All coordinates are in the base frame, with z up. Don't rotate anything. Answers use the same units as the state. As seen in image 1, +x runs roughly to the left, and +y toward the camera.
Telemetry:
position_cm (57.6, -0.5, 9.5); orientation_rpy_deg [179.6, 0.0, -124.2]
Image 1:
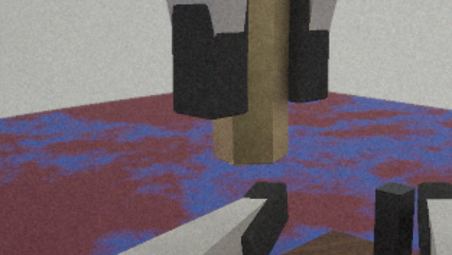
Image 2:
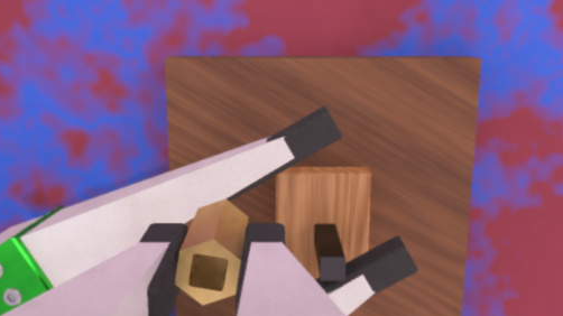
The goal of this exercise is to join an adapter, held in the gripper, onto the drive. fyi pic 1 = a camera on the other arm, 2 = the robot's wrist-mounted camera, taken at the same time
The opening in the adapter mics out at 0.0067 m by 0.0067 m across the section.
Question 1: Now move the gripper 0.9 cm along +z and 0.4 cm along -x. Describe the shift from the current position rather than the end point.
(-0.4, 0.0, 0.9)
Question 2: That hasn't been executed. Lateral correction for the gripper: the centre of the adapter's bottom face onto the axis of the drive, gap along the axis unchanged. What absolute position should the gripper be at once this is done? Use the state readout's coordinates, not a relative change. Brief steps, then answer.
Now at (57.6, -0.5, 9.5)
Move by (-2.7, -1.4, 0.0)
x: 57.6 - 2.7 = 54.9
y: -0.5 - 1.4 = -1.9
z: 9.5 + 0.0 = 9.5
=> (54.9, -1.9, 9.5)
